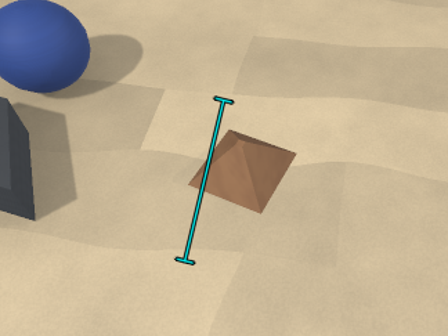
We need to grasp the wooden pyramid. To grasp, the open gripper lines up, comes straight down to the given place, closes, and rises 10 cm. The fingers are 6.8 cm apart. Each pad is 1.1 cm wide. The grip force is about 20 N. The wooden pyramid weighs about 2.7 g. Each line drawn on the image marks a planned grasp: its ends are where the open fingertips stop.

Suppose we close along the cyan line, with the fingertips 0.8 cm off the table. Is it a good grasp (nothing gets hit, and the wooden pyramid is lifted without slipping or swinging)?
No.
